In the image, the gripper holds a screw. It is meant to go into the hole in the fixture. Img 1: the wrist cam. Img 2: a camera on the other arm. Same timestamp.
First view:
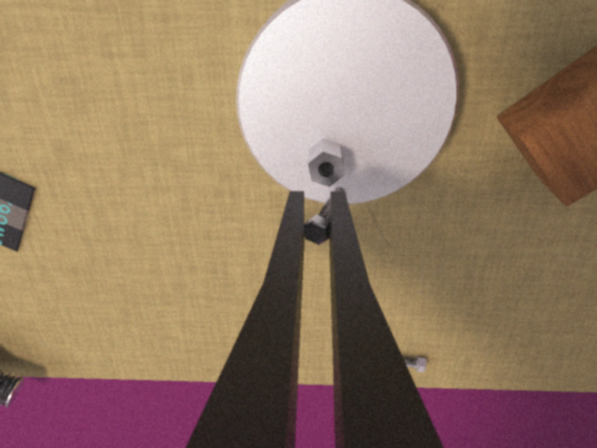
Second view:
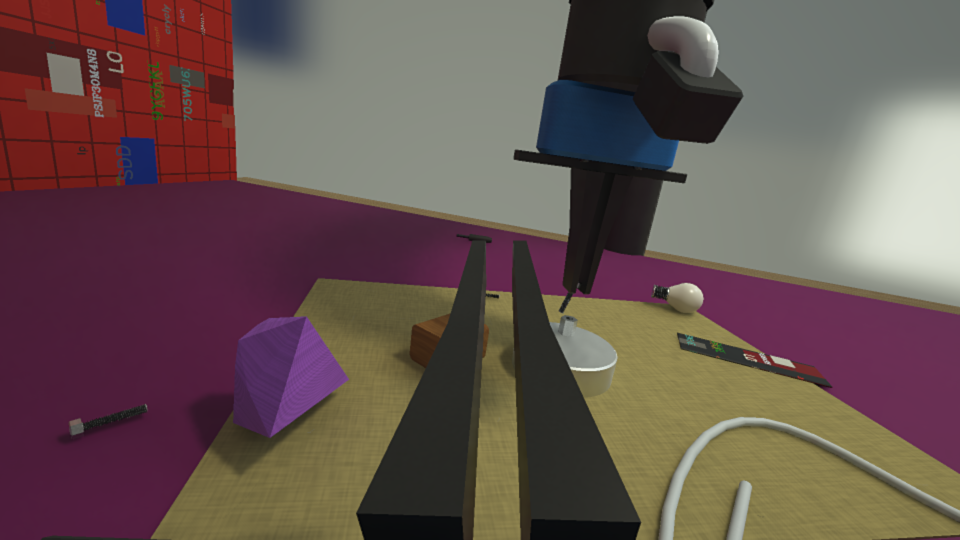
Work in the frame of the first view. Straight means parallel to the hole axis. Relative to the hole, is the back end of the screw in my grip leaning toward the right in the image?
No

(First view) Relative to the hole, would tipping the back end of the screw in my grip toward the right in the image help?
Yes

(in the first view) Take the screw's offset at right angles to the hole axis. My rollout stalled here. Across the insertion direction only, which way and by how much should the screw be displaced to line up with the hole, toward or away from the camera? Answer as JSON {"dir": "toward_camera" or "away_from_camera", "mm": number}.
{"dir": "toward_camera", "mm": 6.7}

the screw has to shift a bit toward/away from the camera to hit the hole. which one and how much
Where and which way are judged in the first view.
toward, 6.7 mm
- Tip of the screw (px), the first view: (340, 192)
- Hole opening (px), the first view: (326, 169)
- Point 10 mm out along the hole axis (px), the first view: (326, 184)
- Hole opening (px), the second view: (569, 318)
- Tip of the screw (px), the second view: (560, 312)
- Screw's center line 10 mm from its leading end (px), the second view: (567, 299)
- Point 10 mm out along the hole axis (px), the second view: (572, 304)
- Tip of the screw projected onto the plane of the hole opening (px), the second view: (560, 314)
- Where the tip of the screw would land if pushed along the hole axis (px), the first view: (340, 189)

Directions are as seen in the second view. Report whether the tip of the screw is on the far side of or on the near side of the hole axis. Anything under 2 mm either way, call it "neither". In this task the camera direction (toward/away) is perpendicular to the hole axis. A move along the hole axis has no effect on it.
Far side
